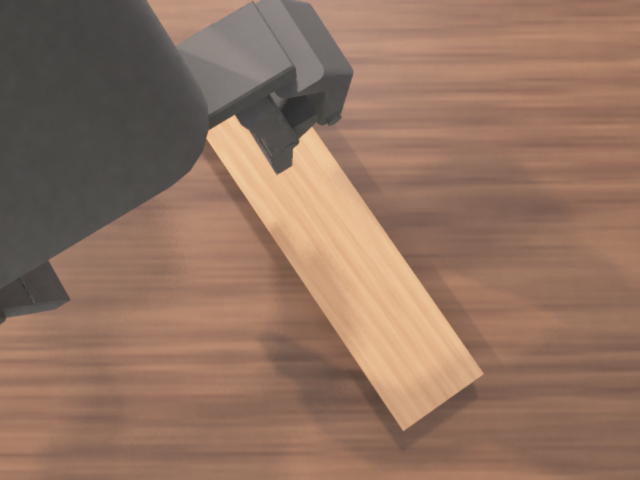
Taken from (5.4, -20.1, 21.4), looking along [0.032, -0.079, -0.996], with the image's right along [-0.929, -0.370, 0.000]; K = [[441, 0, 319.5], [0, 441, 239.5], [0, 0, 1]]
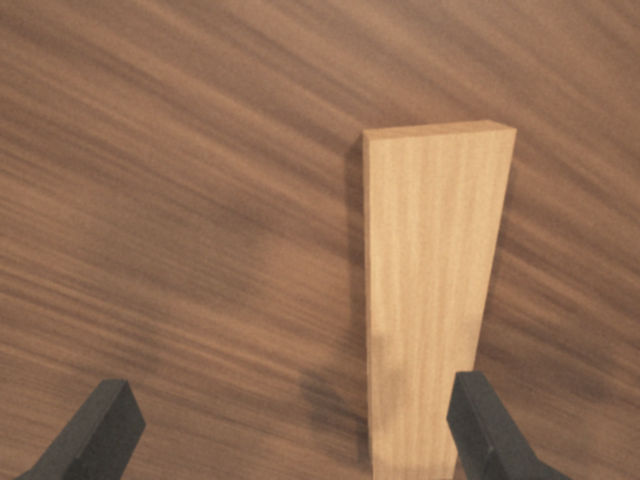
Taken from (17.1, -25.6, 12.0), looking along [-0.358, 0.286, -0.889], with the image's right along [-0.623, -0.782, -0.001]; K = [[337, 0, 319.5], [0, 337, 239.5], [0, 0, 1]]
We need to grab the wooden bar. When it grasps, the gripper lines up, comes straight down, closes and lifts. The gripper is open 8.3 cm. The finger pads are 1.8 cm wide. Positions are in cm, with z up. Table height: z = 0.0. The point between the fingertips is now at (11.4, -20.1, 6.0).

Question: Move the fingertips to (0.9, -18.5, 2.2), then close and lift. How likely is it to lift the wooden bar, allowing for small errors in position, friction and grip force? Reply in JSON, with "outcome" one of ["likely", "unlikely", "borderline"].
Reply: {"outcome": "unlikely"}

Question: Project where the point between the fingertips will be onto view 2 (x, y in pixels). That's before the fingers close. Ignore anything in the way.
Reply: (412, 456)

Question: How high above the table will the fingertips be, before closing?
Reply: 2.2 cm
